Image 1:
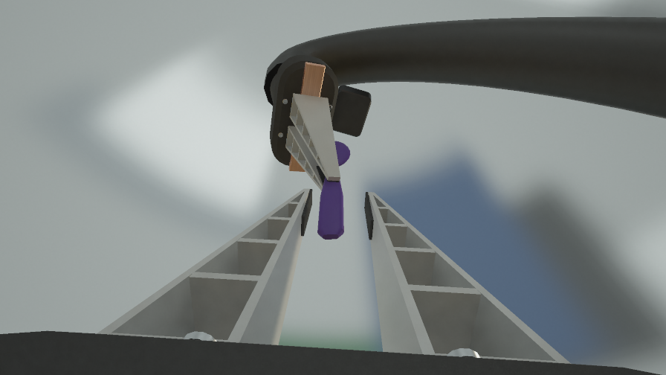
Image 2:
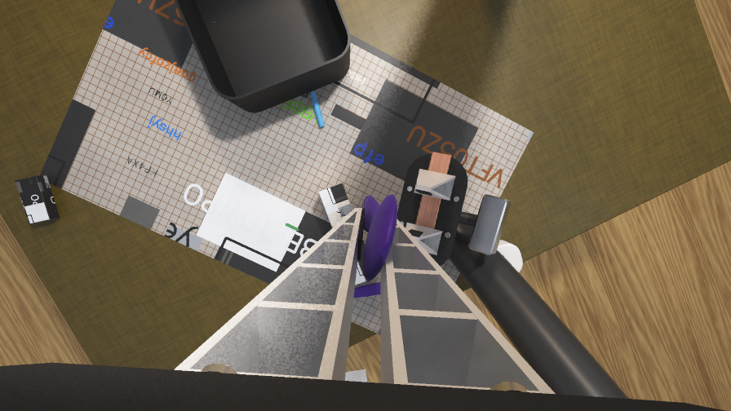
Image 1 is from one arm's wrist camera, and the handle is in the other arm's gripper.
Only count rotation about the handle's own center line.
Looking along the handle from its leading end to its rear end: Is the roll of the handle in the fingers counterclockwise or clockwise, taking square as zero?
counterclockwise
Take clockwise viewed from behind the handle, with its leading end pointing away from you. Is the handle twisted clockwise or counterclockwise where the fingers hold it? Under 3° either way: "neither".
clockwise
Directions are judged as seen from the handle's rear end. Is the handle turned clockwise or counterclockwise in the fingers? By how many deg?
15° clockwise
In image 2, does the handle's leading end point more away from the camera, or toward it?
away
